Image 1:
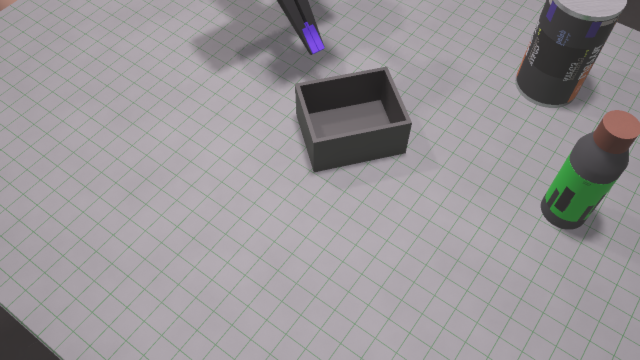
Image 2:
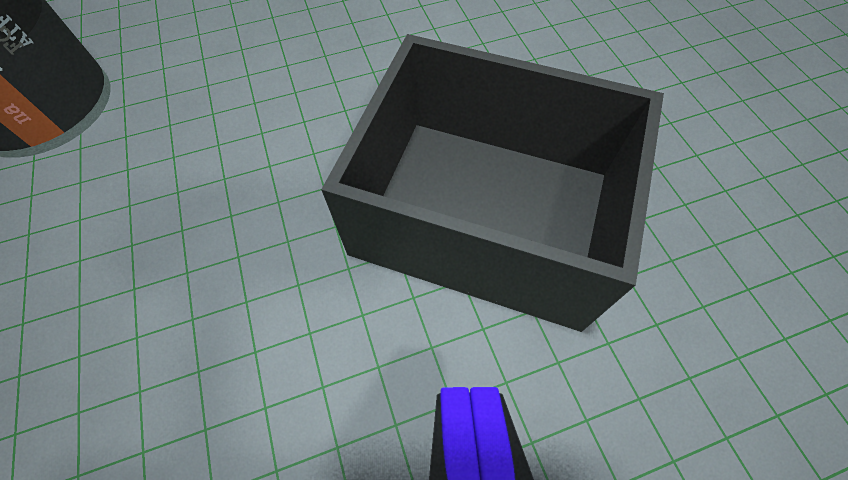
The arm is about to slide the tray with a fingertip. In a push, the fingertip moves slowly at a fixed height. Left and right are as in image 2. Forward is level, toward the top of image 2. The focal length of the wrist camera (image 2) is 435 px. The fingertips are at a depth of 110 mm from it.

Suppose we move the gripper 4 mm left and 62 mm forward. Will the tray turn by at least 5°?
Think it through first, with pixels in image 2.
The push goes from (468, 398) to (446, 193).
In image 2, it goes mostly up.
The center of mass is at (491, 188). Projected to the push's height, it's at (500, 149).
The push's line passes left of the center of mass.
Pushing up, left of the center of mass, turns it clockwise.
Answer: Yes.

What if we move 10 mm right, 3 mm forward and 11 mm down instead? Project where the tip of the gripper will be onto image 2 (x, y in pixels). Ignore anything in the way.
(500, 392)

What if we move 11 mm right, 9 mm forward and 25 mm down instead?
(495, 379)

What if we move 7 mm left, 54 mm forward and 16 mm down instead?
(437, 238)

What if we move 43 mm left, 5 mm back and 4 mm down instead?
(302, 420)

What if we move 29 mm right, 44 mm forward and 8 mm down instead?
(551, 253)
